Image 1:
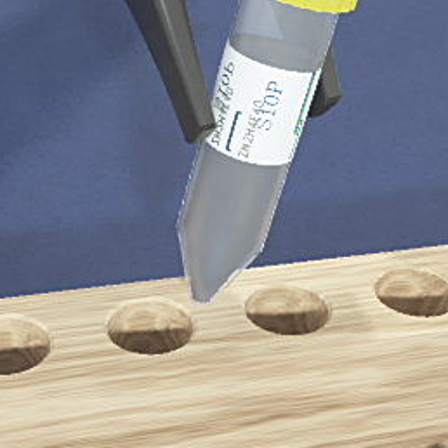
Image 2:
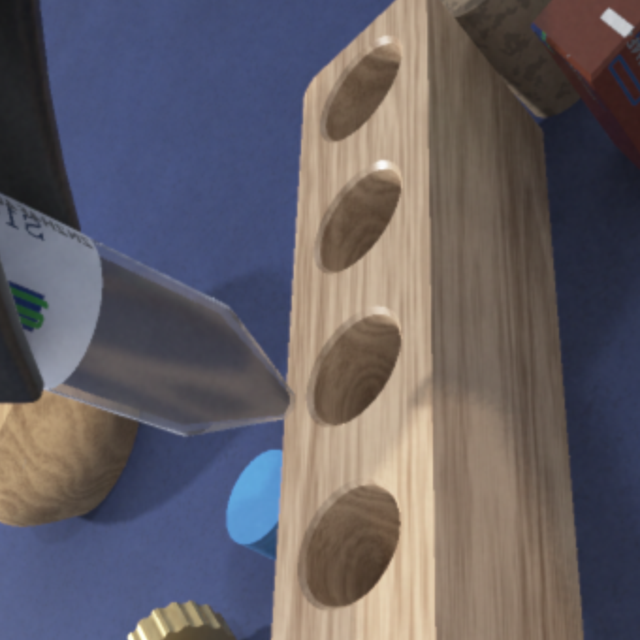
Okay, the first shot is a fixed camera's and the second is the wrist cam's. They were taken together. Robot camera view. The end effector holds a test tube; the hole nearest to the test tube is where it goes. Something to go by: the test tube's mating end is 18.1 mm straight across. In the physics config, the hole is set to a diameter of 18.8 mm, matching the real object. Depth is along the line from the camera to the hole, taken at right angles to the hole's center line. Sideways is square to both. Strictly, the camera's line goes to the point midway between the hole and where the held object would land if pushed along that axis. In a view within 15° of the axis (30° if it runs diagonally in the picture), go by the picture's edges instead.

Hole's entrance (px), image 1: [150, 324]
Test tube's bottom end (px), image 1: [199, 301]
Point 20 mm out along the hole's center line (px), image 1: [151, 247]
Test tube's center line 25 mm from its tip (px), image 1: [231, 197]
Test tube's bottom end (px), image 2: [284, 404]
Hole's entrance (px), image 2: [351, 366]
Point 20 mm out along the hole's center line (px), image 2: [253, 295]
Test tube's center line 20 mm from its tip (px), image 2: [176, 360]
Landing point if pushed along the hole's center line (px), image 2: [326, 430]
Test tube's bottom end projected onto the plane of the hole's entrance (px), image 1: [198, 333]

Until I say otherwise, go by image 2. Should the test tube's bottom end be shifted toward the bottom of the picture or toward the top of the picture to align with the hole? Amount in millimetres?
10.2 mm up

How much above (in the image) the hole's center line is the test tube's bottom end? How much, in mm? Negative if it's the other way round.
-10.2

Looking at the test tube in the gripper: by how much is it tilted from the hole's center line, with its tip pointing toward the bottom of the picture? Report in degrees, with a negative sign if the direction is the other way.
-8

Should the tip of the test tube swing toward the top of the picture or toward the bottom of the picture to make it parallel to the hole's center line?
Down

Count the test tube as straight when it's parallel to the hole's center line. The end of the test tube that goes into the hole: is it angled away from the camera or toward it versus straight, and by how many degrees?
Away from the camera, 11°

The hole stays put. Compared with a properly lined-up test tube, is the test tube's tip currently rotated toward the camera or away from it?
The tip is rotated 11° away from the camera.
